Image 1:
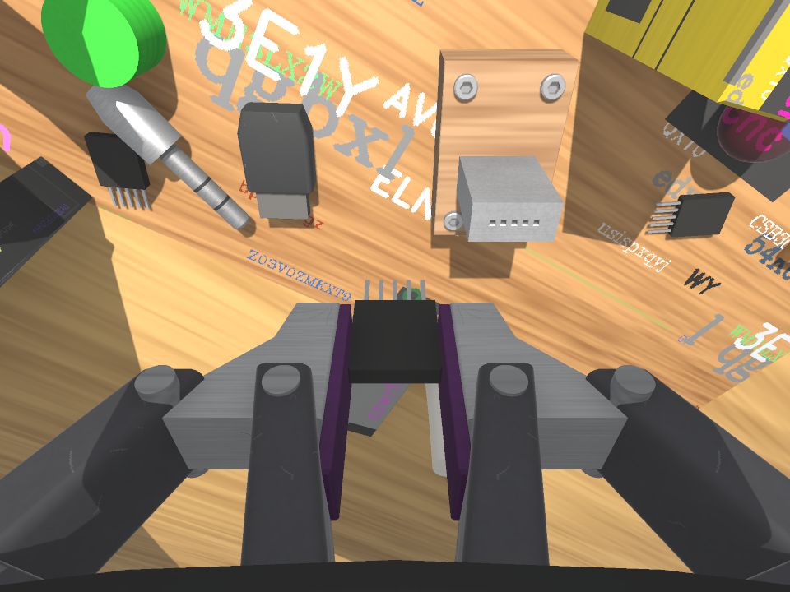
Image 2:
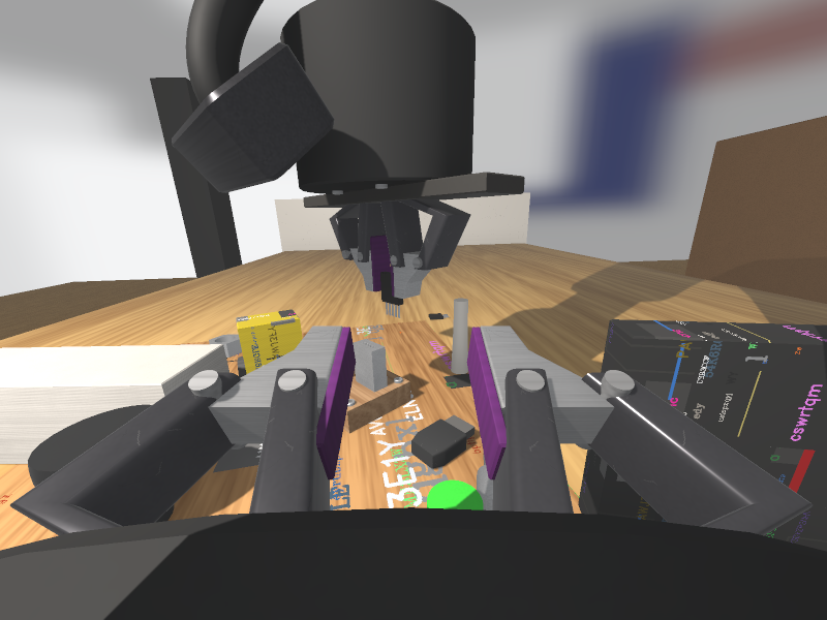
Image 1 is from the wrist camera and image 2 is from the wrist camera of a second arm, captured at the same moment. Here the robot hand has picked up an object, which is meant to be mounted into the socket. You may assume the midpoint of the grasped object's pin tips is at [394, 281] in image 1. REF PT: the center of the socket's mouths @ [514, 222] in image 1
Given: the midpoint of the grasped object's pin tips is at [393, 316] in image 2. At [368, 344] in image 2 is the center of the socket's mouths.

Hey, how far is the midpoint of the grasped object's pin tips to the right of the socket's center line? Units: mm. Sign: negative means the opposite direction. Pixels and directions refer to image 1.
-26

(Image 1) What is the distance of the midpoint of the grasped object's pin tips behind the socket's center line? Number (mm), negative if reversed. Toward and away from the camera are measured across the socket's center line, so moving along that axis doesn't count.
-9
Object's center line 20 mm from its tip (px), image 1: [394, 360]
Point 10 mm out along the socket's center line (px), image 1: [524, 246]
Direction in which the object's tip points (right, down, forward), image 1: [0.00, -0.63, 0.78]
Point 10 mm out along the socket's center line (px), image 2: [367, 329]
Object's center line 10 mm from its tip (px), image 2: [392, 298]
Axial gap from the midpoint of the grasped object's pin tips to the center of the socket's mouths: 25 mm
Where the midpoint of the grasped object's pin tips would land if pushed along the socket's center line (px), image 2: [395, 358]
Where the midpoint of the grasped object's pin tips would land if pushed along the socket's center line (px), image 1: [394, 216]
